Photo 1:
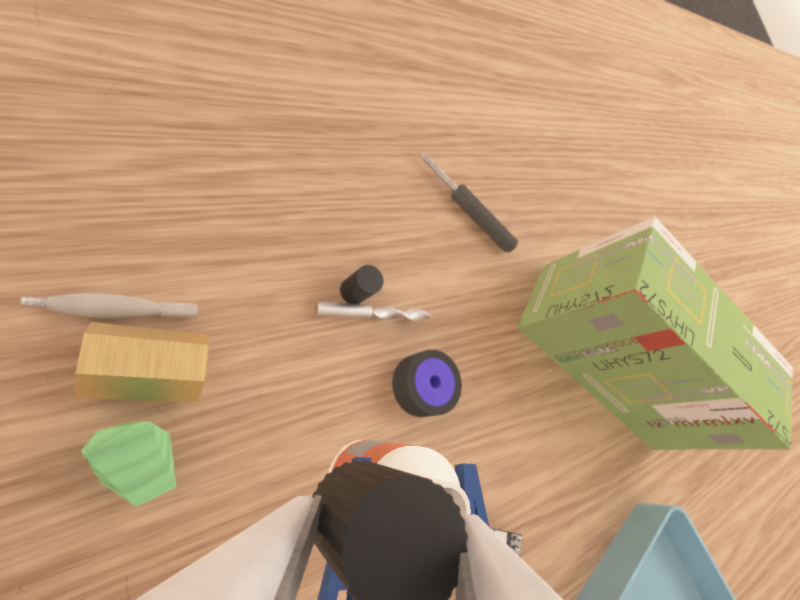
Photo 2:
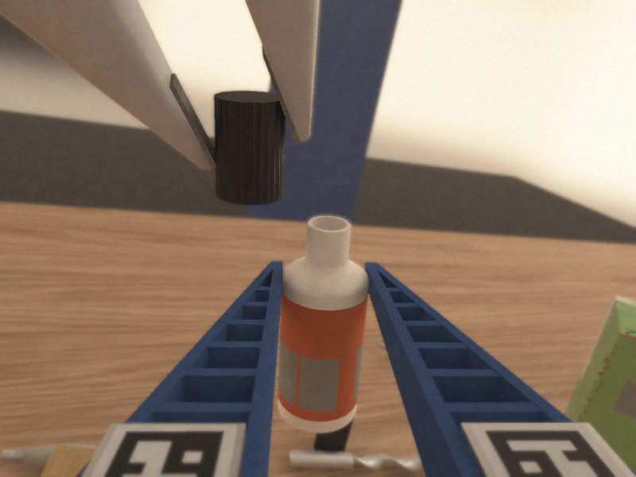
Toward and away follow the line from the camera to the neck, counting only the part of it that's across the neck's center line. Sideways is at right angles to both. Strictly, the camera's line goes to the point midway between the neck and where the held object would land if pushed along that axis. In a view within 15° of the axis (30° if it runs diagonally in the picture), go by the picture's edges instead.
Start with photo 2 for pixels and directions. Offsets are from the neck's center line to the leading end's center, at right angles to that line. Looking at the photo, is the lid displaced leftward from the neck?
Yes

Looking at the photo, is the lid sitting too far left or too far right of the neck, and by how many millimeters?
Too far left, 20.2 mm

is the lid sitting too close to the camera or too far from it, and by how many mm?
too far from the camera, 0.9 mm

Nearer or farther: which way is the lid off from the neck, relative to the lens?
Farther

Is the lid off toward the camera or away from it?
away
